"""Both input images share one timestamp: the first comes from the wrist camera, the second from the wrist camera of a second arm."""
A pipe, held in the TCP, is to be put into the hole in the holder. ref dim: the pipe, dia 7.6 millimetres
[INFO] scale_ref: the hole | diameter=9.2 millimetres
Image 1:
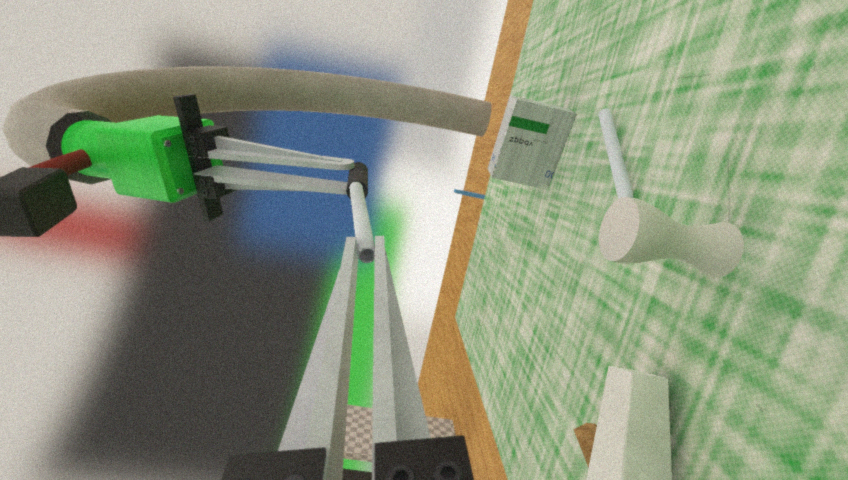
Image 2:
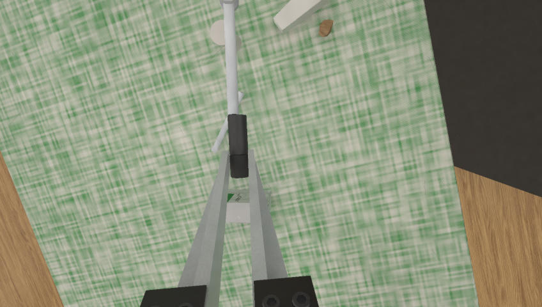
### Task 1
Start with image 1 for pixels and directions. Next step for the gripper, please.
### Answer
Swing the pipe's back end 5 deg left, pivoting on its tip. Move the pipe 1 mm right and 2 mm away from the camera. Then push it straight in.
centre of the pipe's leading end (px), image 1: (356, 187)
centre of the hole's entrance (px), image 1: (357, 191)
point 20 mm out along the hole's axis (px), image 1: (356, 203)
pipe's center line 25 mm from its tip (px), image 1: (358, 203)
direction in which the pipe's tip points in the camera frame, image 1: [-0.20, -0.44, 0.87]
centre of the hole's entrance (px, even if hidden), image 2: (237, 115)
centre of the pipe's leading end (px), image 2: (233, 115)
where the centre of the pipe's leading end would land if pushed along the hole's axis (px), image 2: (233, 115)
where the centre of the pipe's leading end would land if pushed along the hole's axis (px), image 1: (356, 187)
